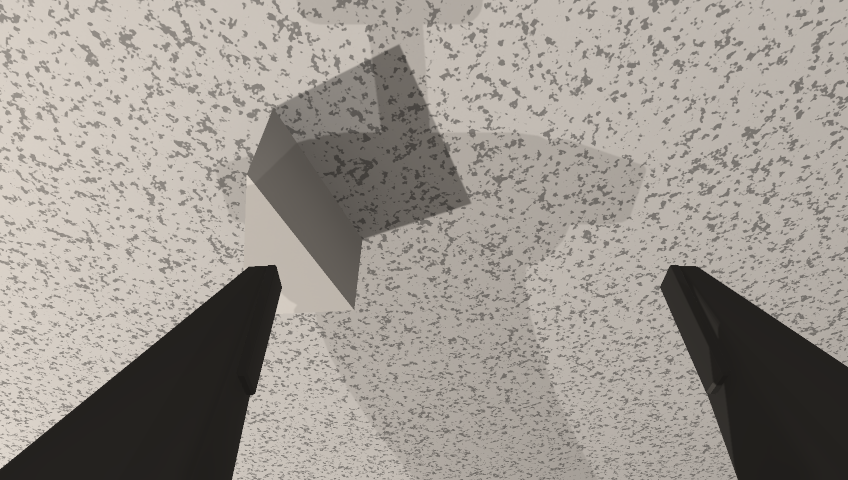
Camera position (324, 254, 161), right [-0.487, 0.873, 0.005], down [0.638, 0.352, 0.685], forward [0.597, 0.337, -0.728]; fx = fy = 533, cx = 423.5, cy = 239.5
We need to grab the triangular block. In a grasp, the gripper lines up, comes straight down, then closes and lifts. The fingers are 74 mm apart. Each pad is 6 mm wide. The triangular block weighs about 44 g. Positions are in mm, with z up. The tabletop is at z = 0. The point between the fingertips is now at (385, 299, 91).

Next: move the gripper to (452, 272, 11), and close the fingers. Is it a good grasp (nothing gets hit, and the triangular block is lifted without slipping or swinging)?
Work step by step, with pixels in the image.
Open fingertips: (187, 198) and (394, 198)
Their height above the table: 11 mm
Way in: clear.
The fingers overlap it by 27 mm from their tips.
Width at the pads: 21 mm
Once gripped, the pads press on it about 20° from head-on.
Weight: about 44 g
Center of mass: (293, 236), 11 mm horizontally from the middle of where it's gripped
The pads can hold that.
Answer: Yes.

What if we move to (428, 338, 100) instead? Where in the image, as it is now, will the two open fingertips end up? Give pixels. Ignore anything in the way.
(365, 454) and (655, 453)

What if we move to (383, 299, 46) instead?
(315, 143) and (608, 143)

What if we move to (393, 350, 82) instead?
(474, 337) and (774, 336)

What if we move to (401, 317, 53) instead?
(351, 231) and (620, 231)

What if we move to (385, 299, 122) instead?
(239, 430) and (734, 429)

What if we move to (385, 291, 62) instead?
(268, 168) and (594, 168)

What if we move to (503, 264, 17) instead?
(136, 287) and (319, 287)

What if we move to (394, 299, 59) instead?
(291, 203) and (590, 203)
